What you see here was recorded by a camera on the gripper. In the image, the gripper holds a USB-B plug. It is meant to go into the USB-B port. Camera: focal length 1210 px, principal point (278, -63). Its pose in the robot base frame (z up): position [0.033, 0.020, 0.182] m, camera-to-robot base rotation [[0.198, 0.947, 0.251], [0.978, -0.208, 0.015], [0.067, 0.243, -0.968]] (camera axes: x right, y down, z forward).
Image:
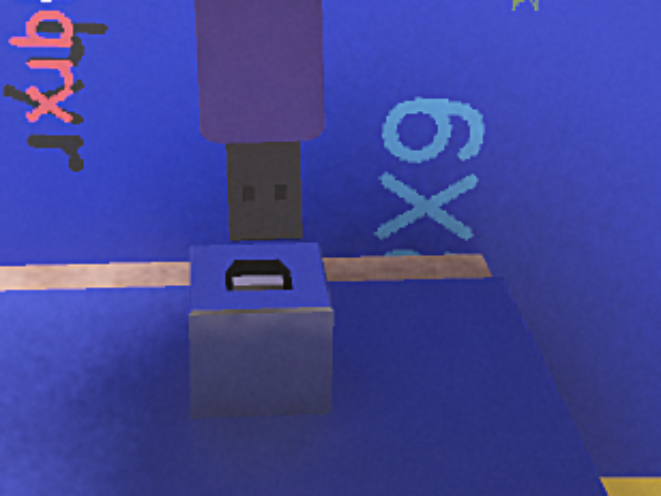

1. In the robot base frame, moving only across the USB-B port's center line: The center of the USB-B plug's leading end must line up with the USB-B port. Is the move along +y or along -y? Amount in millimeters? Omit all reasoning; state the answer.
0 mm

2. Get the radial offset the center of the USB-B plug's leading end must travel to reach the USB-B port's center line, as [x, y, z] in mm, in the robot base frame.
[0.0, 0.0, -16.4]

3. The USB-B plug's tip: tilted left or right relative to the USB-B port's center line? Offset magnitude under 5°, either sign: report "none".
none

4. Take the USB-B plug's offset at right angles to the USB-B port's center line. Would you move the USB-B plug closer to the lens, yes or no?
No

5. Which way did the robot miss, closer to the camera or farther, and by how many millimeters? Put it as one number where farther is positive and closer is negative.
-16 mm

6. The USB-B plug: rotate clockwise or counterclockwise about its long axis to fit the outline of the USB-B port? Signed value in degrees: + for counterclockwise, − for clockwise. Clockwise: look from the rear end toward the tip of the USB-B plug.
3

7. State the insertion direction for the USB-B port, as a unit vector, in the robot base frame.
[0.98, -0.21, 0.00]
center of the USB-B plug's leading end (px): (265, 226)
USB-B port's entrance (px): (258, 274)
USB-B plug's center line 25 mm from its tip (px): (259, 12)

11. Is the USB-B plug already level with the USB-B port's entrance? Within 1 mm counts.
no
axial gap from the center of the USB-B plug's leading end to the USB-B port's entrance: 15 mm
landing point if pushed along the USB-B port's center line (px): (265, 347)
